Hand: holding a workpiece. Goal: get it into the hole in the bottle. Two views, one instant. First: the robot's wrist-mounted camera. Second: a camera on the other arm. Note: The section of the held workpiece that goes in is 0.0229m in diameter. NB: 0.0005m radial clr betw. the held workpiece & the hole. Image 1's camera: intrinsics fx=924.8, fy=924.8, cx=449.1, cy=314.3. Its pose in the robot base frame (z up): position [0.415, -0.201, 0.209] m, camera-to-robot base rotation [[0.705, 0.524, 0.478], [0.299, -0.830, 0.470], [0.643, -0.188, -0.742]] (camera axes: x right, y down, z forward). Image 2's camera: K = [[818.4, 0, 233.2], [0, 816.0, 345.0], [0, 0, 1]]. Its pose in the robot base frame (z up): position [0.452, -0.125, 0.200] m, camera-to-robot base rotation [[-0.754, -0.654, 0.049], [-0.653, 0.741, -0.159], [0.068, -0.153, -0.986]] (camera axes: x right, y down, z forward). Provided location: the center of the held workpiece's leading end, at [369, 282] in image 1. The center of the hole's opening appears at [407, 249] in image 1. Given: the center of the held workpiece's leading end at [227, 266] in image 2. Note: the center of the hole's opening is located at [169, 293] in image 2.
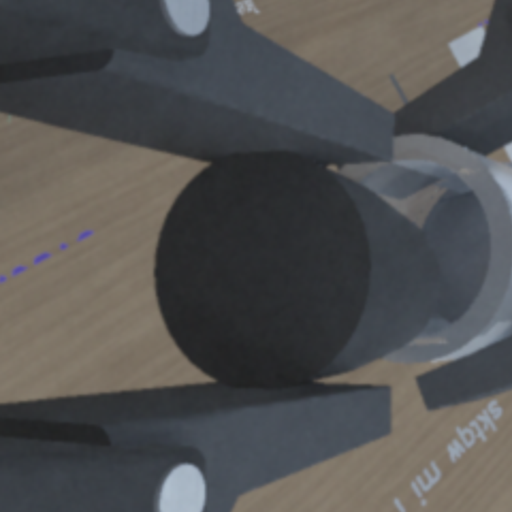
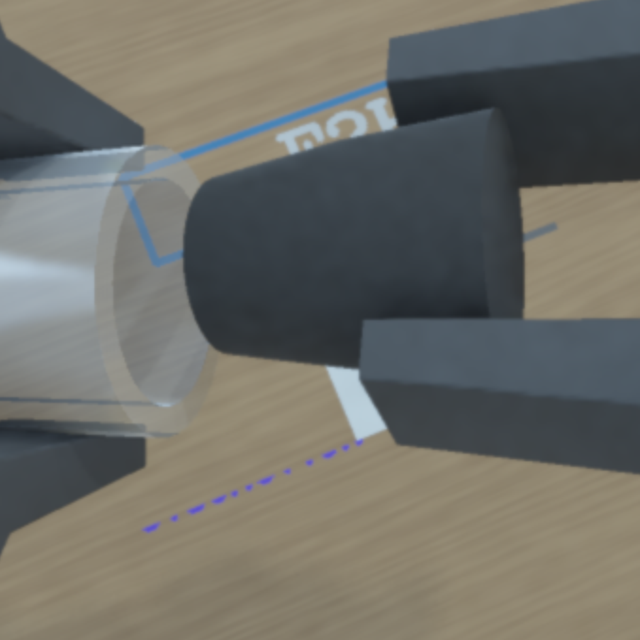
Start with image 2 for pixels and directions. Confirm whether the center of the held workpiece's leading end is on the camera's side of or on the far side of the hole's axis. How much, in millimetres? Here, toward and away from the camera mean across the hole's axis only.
Far side, 4.7 mm
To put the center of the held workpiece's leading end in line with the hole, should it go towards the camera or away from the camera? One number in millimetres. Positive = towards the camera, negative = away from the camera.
4.7
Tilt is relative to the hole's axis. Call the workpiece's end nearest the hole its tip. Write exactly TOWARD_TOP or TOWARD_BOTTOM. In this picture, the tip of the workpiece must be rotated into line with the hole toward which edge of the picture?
TOWARD_TOP
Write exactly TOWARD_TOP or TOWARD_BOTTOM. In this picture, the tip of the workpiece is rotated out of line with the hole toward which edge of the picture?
TOWARD_BOTTOM
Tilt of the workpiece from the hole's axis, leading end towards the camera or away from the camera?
Away
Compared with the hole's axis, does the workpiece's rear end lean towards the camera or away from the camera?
Towards
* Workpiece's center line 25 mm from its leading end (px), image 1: [276, 271]
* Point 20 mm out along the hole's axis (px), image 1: [328, 237]
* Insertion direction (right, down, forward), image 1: [0.40, 0.00, 0.92]
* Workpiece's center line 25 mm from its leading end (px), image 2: [464, 246]
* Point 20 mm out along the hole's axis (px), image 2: [358, 288]
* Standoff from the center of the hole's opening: 4.8 mm
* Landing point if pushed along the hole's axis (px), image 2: [187, 267]
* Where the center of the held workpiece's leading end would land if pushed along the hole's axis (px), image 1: [387, 283]
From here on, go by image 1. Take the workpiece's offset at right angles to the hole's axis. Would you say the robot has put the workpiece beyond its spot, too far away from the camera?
Yes
